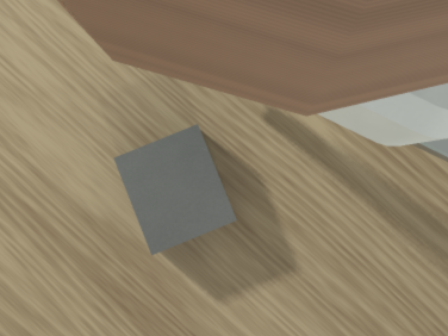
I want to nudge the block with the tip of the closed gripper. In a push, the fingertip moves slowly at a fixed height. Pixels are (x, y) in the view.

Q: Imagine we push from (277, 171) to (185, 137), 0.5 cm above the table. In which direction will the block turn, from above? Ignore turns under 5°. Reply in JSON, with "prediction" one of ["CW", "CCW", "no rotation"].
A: {"prediction": "CCW"}
